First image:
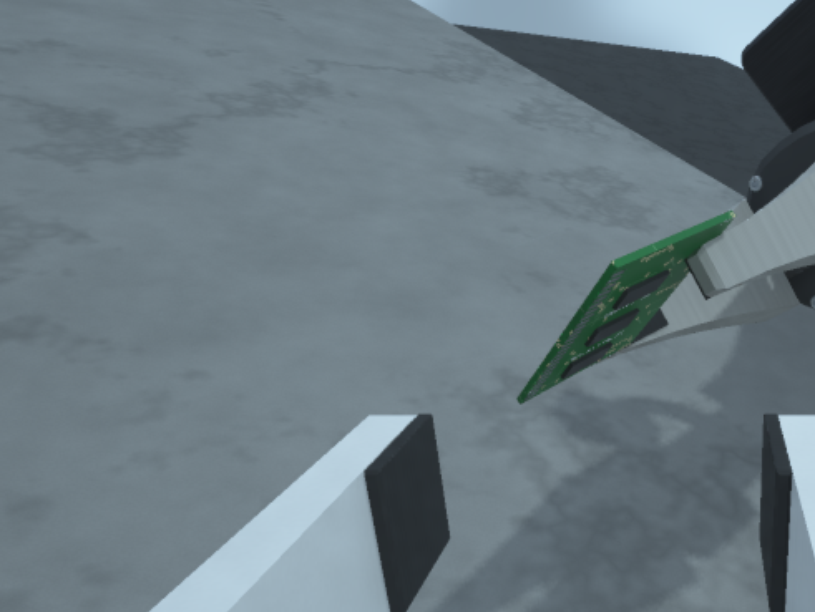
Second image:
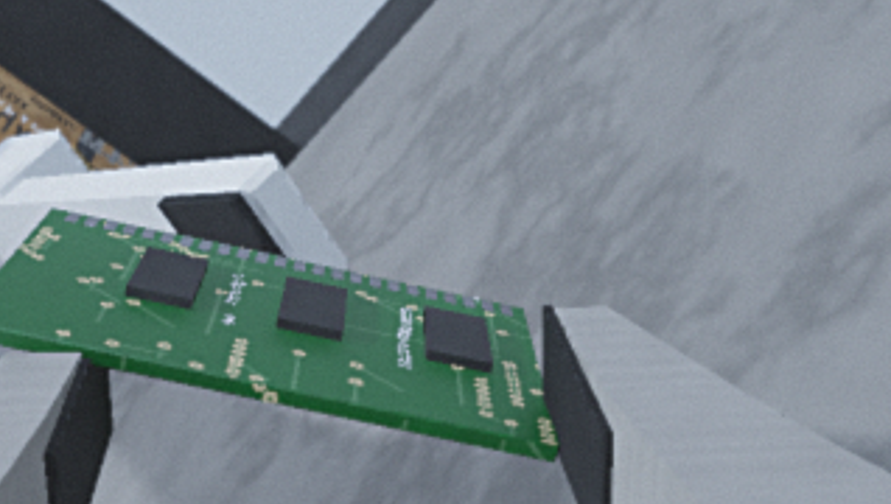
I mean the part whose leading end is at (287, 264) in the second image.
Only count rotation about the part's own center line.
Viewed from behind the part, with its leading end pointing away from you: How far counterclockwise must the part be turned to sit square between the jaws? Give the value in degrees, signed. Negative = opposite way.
14

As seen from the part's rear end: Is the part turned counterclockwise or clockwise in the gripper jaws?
Clockwise

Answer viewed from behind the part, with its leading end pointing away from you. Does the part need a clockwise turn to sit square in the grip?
No

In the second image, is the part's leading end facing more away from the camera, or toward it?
Away
